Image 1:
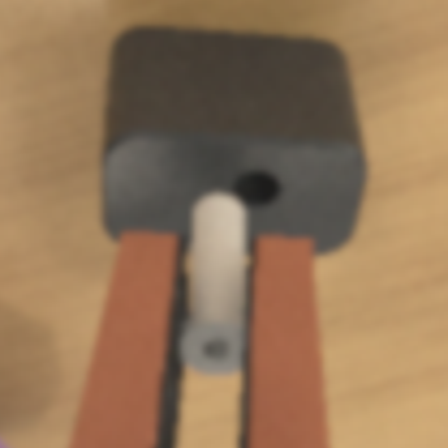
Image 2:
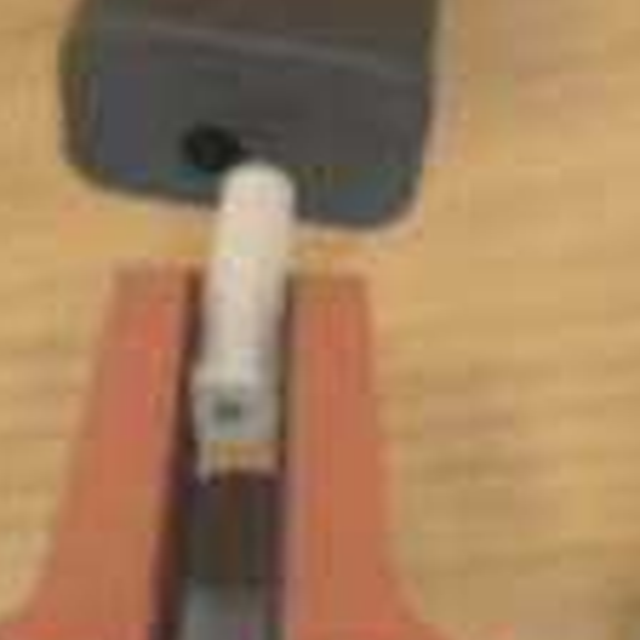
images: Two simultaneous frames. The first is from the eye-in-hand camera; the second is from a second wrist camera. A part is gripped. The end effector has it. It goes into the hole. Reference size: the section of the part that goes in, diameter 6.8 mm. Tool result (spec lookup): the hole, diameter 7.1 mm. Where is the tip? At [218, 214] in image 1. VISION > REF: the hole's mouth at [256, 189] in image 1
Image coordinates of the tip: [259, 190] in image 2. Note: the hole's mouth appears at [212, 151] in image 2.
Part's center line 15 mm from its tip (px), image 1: [218, 283]
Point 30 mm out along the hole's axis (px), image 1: [269, 348]
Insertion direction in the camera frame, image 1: [-0.11, -0.73, 0.67]
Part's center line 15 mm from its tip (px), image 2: [244, 306]
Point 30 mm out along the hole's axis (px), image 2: [162, 363]
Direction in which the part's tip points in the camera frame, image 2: [0.03, -0.80, 0.60]
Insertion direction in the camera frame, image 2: [0.05, -0.73, 0.68]
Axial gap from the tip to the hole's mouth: 5.4 mm
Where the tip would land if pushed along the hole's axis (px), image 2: [266, 156]
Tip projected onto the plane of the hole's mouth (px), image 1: [217, 189]
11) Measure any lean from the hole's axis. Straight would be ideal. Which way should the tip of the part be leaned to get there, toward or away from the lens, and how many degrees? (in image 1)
Toward the lens, 6°
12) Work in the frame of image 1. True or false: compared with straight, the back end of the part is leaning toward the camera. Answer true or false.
true
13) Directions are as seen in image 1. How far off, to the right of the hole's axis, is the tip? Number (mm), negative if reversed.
-5.6
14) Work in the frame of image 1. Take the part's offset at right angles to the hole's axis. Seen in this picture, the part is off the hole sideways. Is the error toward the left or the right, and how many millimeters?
Toward the left, 5.6 mm
